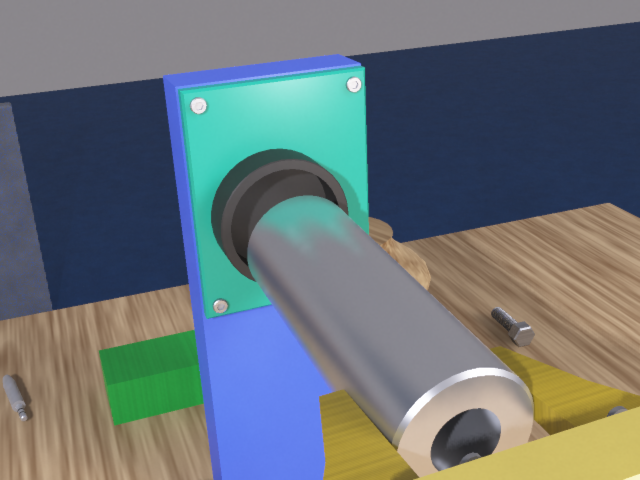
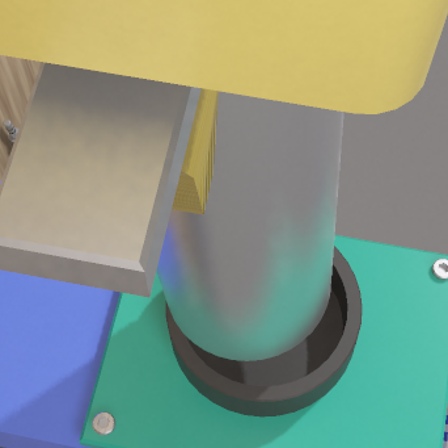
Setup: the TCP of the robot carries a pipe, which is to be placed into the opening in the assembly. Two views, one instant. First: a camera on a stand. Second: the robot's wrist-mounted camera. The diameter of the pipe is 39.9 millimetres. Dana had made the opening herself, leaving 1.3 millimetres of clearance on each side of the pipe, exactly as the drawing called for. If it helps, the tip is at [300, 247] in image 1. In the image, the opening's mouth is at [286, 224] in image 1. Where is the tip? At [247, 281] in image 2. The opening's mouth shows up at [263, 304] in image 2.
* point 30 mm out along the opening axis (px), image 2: [265, 256]
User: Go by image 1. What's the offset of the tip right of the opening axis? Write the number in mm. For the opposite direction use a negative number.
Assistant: 0.4
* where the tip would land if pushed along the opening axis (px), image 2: [248, 302]
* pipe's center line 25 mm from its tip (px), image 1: [326, 278]
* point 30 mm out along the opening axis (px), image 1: [315, 254]
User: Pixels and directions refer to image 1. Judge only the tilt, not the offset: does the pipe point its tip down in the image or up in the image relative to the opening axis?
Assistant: up
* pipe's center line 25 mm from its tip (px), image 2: [241, 235]
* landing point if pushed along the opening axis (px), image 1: [287, 234]
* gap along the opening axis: 13.8 mm
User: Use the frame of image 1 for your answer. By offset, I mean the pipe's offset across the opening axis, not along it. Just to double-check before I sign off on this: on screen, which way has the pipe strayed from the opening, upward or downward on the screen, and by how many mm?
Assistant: Downward, 4.0 mm
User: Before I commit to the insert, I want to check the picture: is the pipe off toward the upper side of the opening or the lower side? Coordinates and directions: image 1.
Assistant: It's off toward the lower side in the picture.
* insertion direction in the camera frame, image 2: [0.03, 0.43, 0.90]
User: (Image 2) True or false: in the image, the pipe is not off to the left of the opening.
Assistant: False
